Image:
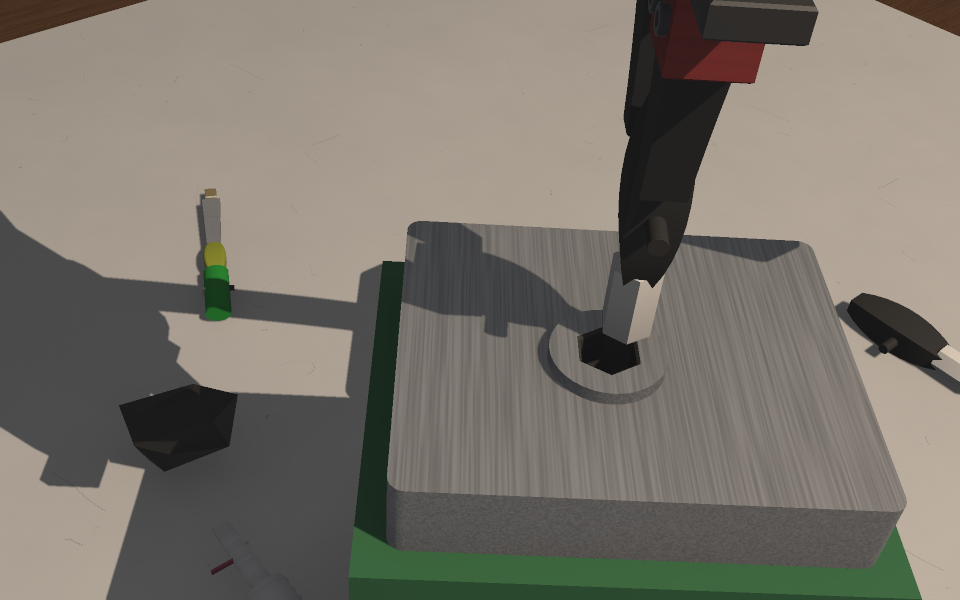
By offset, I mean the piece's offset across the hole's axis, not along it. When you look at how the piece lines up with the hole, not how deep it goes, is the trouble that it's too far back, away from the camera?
Yes
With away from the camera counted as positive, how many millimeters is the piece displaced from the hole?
5.5 mm
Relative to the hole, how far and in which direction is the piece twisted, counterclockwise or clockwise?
It's twisted 3° clockwise.
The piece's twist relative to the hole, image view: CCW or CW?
CW
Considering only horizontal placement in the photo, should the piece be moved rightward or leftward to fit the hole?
It should be moved leftward.
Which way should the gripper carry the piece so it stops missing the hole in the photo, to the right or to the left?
It should carry it to the left.
